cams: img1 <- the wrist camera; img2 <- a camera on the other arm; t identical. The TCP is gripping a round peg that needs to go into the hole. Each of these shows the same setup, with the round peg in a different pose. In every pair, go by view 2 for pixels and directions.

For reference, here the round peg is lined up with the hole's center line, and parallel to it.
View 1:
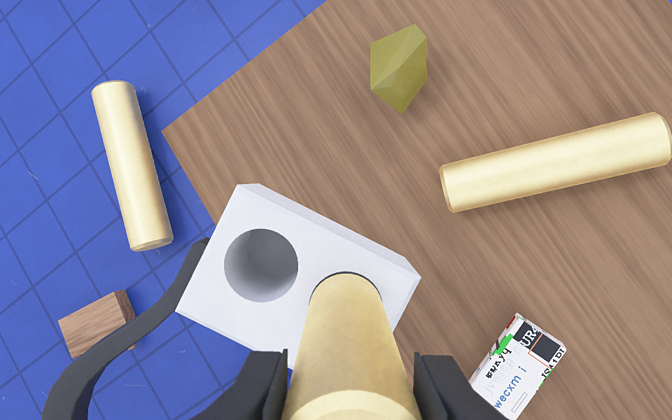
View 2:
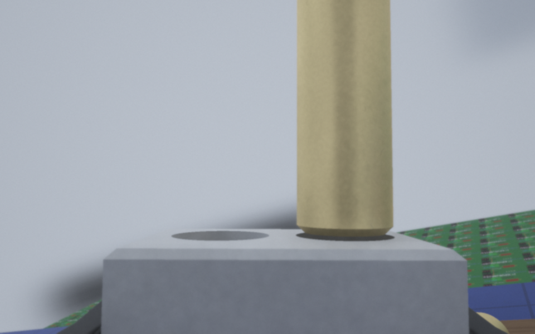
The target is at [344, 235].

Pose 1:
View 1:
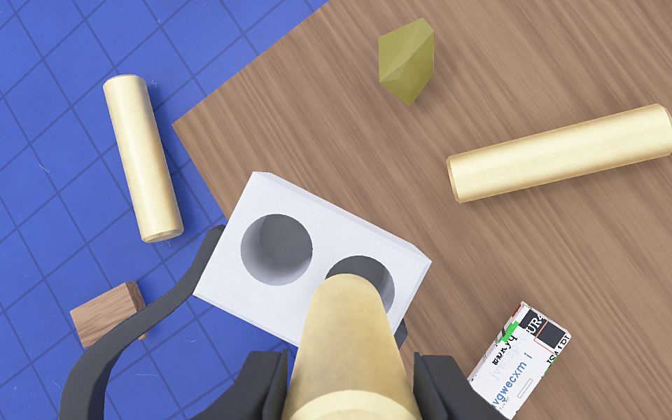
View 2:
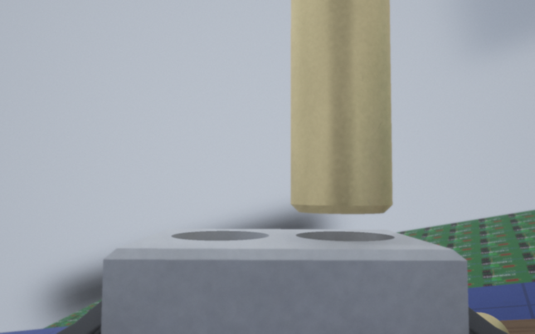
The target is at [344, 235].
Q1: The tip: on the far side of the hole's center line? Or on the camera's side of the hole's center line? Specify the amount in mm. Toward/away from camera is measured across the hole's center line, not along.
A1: 6.6 mm to the camera's side
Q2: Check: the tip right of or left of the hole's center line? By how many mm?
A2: 0.9 mm left

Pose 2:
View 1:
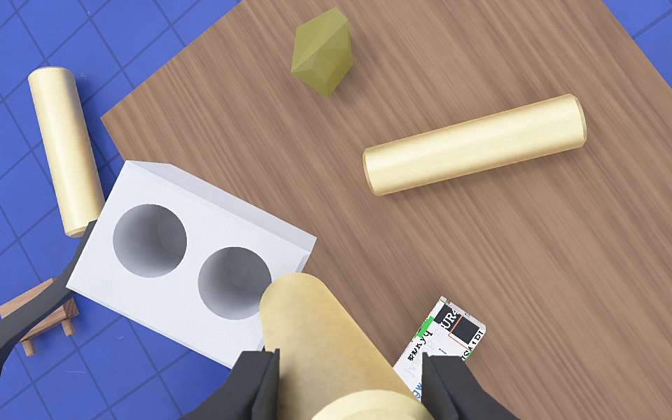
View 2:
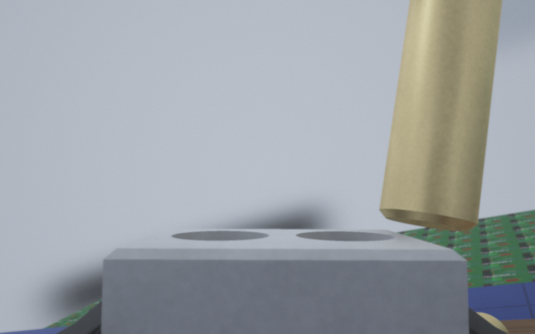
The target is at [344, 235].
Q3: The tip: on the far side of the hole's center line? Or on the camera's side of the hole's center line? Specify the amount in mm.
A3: 9.0 mm to the far side
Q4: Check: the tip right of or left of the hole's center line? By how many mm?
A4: 21.3 mm right

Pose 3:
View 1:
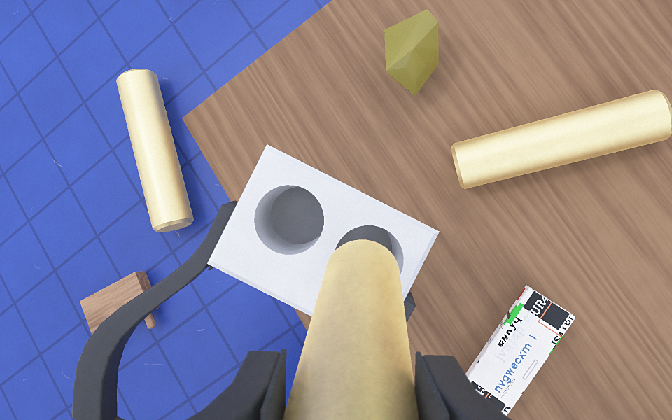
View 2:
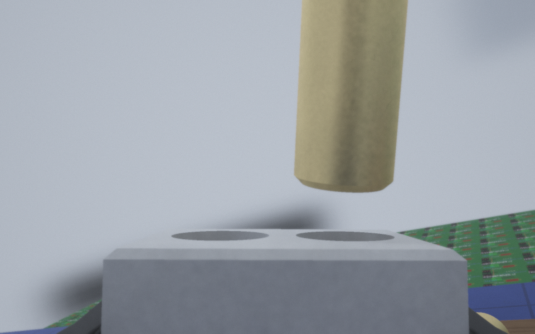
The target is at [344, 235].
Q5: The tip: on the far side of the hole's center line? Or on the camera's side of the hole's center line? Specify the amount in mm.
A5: 4.0 mm to the camera's side
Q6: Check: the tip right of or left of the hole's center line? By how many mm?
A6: 0.5 mm left

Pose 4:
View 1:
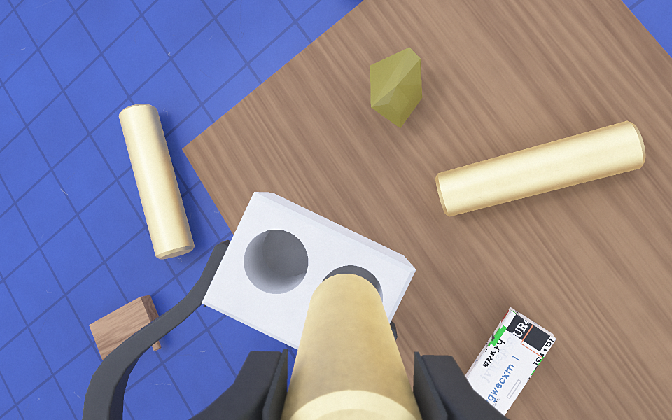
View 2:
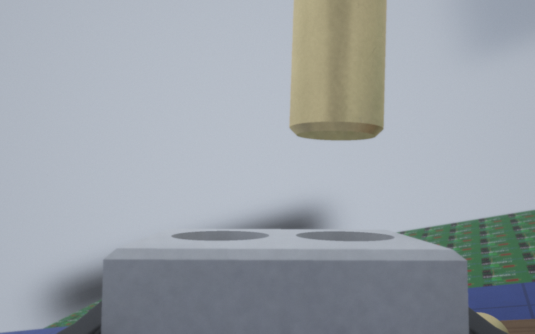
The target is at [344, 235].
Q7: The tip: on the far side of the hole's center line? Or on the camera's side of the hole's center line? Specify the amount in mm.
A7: 0.3 mm to the far side
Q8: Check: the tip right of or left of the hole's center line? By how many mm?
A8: 2.2 mm left
